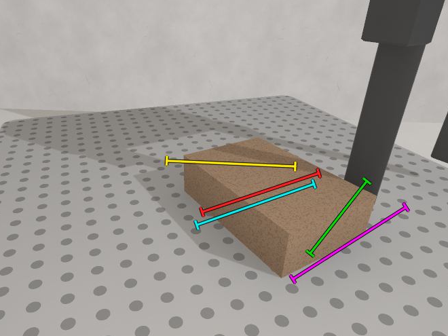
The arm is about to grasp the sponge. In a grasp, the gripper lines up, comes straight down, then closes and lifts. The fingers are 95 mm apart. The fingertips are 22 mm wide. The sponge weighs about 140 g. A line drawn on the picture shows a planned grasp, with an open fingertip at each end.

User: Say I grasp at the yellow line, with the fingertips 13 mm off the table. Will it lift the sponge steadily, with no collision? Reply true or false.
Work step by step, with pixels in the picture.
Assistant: Open fingertips: (166, 160) and (295, 166)
Way in: clear.
The fingers overlap it by 15 mm from their tips.
They meet a corner or a slope.
That's too steep for friction to hold.
Answer: false
